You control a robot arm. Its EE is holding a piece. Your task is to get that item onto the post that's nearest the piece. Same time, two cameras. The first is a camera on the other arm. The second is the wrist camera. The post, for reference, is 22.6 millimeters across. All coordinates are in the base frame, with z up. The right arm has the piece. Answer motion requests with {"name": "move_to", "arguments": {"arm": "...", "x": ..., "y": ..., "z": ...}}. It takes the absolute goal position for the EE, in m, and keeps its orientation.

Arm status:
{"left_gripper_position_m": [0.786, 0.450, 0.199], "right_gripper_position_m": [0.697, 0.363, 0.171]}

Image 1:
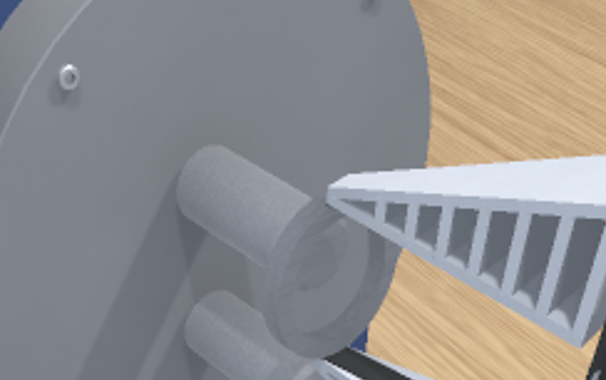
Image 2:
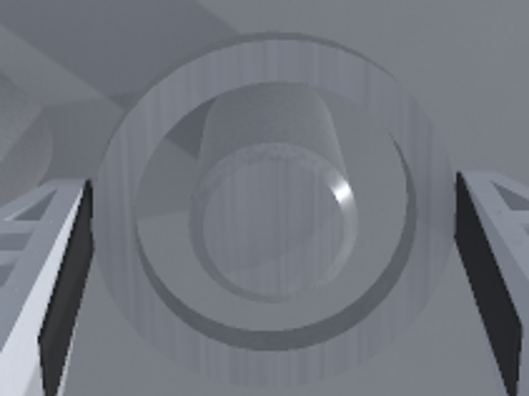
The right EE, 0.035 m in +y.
{"name": "move_to", "arguments": {"arm": "right", "x": 0.697, "y": 0.398, "z": 0.171}}
